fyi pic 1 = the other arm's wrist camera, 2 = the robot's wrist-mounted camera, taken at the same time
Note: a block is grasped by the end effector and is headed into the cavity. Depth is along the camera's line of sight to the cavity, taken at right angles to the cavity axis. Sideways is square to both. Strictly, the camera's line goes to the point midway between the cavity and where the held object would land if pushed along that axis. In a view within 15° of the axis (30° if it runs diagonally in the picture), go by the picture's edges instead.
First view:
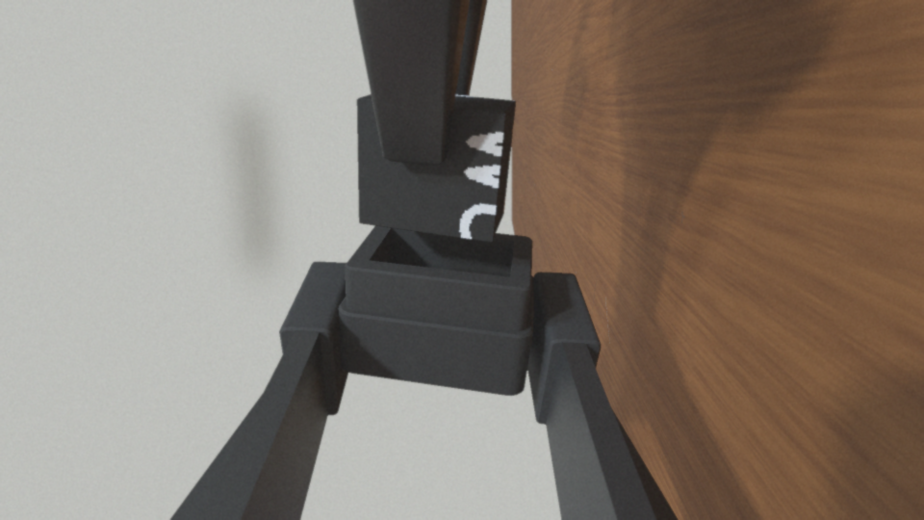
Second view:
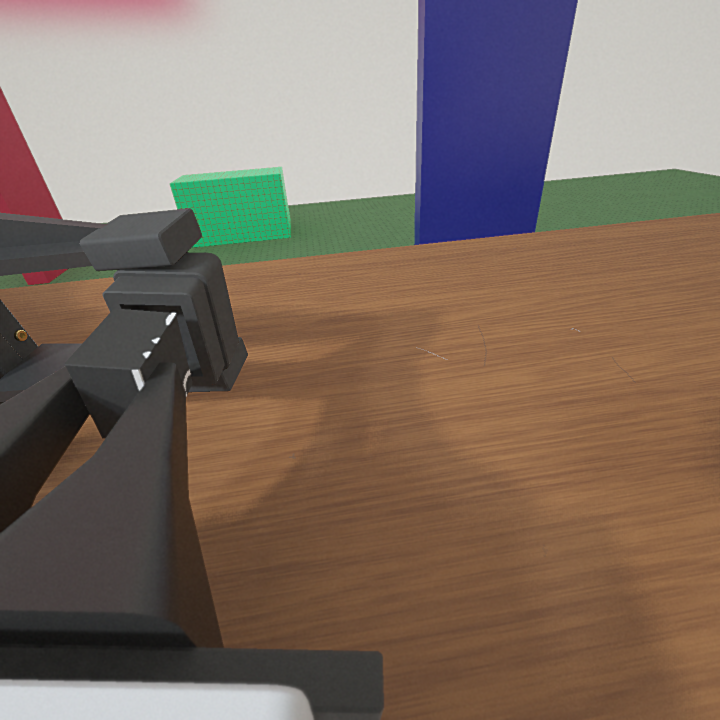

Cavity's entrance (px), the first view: [445, 250]
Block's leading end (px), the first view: [434, 219]
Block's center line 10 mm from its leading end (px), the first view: [437, 171]
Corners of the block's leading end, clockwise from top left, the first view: [358, 224], [386, 199], [504, 215], [492, 243]
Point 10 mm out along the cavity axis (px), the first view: [448, 204]
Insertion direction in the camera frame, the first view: [-0.06, 0.90, 0.44]
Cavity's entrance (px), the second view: [164, 343]
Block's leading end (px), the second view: [156, 348]
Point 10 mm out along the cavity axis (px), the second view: [150, 363]
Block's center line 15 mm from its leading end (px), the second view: [134, 383]
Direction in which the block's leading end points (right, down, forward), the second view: [-0.01, -0.64, 0.77]
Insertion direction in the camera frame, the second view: [0.01, -0.64, 0.77]
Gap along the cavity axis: 6 mm
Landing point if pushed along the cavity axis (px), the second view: [165, 335]
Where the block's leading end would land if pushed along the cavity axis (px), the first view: [433, 246]

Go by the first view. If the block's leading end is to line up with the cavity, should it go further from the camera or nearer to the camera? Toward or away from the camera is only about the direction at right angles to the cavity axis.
Nearer

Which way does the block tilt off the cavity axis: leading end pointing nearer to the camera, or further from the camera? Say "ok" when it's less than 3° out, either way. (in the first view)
ok

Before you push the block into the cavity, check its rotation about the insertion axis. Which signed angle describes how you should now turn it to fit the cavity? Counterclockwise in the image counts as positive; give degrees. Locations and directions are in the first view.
+4°

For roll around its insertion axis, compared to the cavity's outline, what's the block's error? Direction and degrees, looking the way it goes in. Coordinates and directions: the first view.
Clockwise 4°

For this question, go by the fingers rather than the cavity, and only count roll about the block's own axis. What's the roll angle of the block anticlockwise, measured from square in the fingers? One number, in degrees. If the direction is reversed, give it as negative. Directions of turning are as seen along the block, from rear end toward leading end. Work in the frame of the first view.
-4

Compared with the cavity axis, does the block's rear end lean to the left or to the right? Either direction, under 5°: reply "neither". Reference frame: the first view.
neither
